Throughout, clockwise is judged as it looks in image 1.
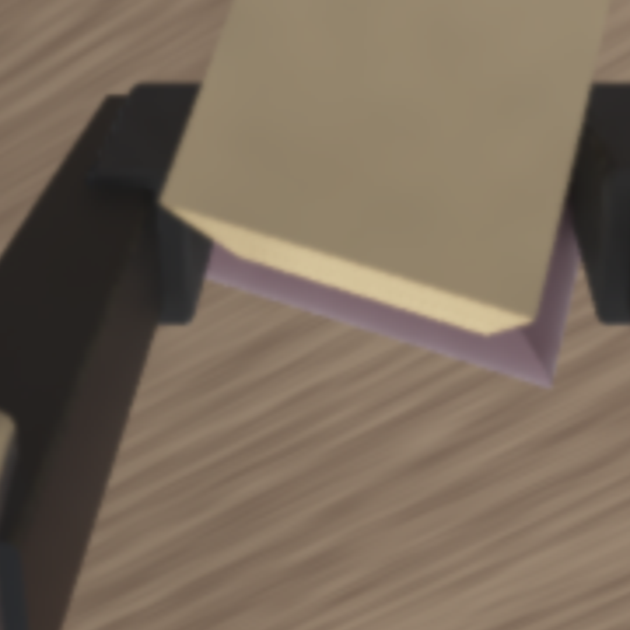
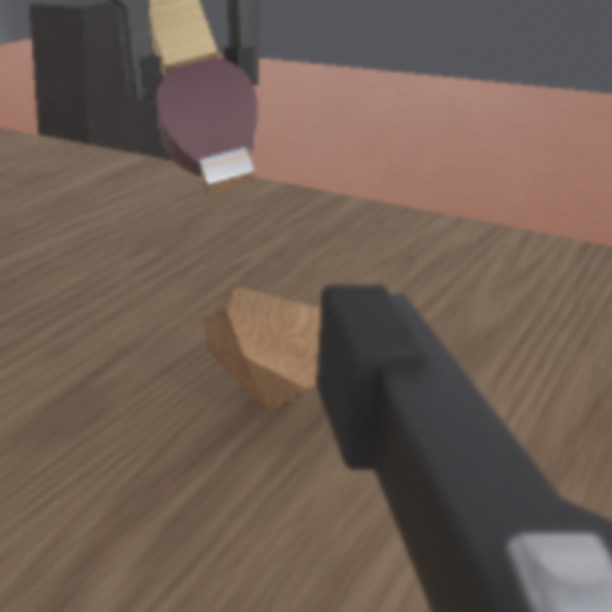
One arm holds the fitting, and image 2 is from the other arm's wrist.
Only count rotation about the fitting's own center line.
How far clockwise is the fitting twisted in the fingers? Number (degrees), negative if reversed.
17
